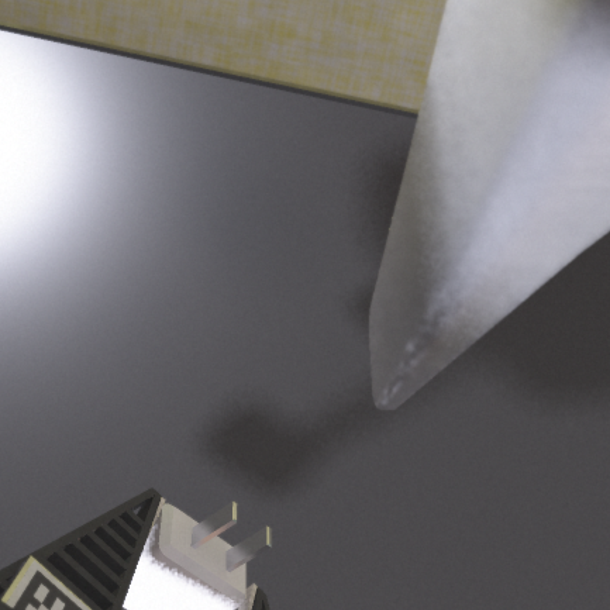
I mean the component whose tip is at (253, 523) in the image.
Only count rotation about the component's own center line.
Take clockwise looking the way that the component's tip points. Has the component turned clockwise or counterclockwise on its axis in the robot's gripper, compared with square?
clockwise
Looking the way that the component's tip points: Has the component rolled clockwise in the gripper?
yes
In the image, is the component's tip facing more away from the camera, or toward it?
toward
